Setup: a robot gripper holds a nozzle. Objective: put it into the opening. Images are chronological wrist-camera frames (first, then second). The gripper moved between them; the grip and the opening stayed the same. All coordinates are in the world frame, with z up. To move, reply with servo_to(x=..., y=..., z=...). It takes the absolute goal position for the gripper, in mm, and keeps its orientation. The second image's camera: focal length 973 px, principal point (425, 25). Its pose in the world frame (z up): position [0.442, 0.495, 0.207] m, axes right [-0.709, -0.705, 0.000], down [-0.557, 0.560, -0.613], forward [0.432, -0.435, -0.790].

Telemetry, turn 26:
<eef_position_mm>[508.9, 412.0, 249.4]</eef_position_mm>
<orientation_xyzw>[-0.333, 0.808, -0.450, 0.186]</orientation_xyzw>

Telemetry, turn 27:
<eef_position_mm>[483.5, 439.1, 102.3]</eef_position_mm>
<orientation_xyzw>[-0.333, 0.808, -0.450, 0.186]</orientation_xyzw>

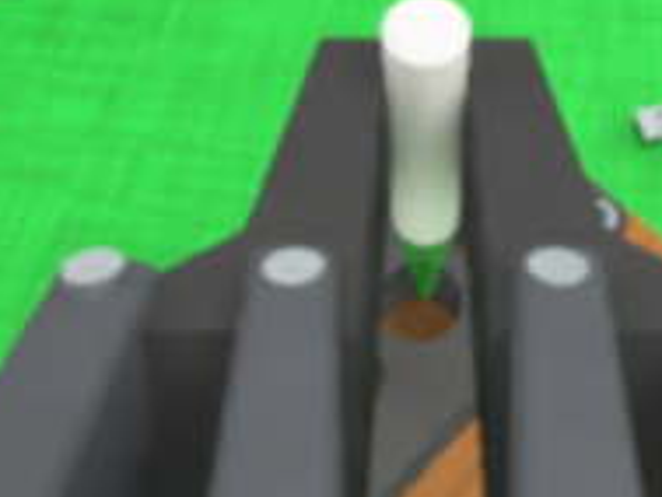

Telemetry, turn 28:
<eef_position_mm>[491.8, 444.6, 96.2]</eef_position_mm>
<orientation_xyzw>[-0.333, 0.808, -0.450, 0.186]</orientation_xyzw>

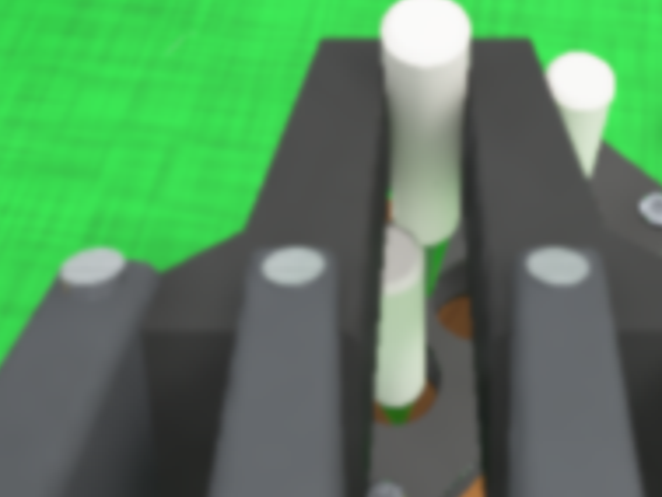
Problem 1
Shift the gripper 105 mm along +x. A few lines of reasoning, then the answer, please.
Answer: Now at [491.8, 444.6, 96.2]
Move by [105.0, 0.0, 0.0]
x: 491.8 + 105.0 = 596.8
y: 444.6 + 0.0 = 444.6
z: 96.2 + 0.0 = 96.2
=> servo_to(x=596.8, y=444.6, z=96.2)
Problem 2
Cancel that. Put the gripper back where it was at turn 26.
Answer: servo_to(x=508.9, y=412.0, z=249.4)
